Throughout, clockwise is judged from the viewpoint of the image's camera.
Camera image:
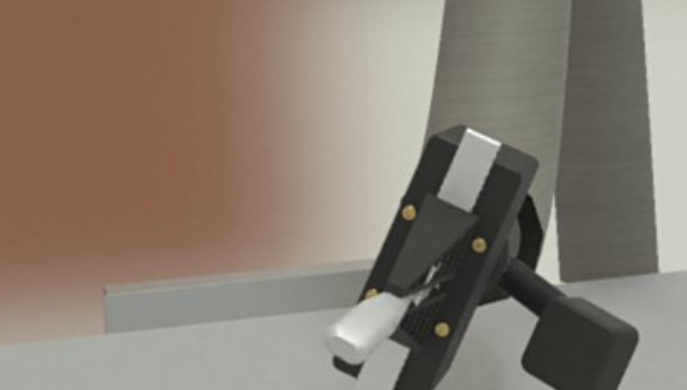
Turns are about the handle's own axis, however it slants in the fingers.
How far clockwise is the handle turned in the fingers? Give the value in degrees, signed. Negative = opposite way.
5
